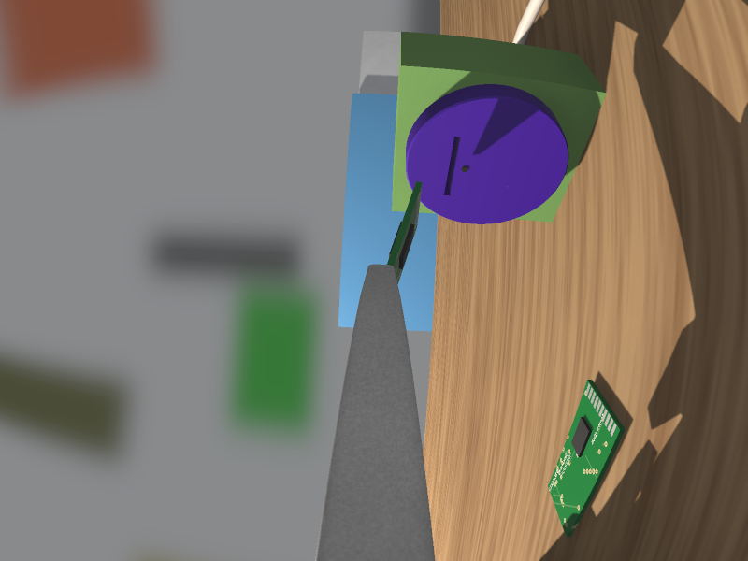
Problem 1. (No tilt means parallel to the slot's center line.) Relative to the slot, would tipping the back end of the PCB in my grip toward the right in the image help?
Yes

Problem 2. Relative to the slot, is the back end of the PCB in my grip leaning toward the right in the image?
No

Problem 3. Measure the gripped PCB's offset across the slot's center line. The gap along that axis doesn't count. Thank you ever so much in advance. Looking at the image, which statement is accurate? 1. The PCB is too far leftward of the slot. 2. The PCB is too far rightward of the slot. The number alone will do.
1

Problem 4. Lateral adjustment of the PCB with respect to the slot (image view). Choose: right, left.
Right

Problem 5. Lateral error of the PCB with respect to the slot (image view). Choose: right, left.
Left

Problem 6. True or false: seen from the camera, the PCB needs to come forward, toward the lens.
True

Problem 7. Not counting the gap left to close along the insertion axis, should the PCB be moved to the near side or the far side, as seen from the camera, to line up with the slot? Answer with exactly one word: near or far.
near

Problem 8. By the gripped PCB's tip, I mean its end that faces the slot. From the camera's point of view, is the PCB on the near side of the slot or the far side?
The far side.

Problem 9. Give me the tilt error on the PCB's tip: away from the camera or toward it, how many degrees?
Toward the camera, 10°
